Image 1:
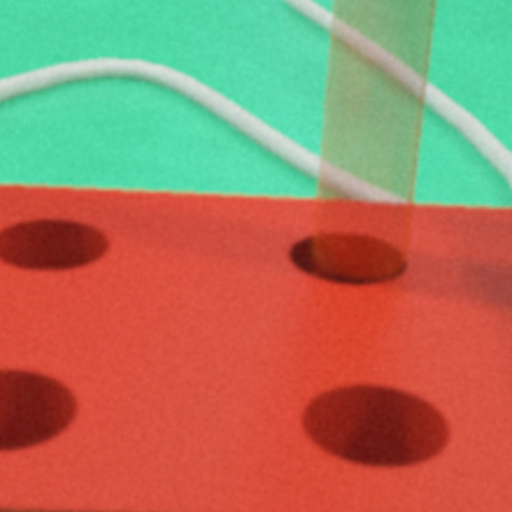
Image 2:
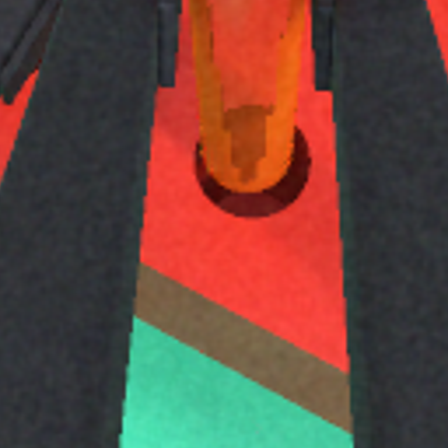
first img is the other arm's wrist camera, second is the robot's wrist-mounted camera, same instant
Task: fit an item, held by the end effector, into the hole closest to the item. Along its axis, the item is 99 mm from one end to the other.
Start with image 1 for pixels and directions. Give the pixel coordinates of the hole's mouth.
[347, 257]
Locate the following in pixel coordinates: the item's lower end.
[358, 260]
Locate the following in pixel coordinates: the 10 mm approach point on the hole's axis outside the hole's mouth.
[354, 183]
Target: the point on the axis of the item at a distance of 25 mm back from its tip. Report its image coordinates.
[378, 65]
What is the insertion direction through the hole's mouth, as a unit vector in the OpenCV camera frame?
[-0.06, 0.92, 0.39]
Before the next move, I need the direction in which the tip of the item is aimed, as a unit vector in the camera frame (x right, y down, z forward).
[-0.06, 0.92, 0.38]
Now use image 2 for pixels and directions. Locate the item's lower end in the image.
[247, 149]
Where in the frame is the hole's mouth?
[252, 161]
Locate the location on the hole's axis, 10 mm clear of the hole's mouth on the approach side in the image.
[252, 139]
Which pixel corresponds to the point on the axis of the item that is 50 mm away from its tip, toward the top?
[247, 15]
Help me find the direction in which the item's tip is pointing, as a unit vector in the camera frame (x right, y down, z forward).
[-0.03, 0.35, 0.94]
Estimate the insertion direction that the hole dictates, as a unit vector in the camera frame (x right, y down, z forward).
[-0.04, 0.35, 0.94]
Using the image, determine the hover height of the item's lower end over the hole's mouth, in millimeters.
0.2 mm
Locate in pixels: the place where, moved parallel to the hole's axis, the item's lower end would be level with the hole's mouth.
[247, 150]
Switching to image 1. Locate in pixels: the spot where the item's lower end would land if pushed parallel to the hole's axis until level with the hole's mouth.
[358, 261]
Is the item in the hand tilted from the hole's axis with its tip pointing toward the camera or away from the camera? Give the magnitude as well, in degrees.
toward, 0.2 degrees
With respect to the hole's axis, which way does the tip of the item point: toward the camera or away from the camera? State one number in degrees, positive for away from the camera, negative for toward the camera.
-0.2
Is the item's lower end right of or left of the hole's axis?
right
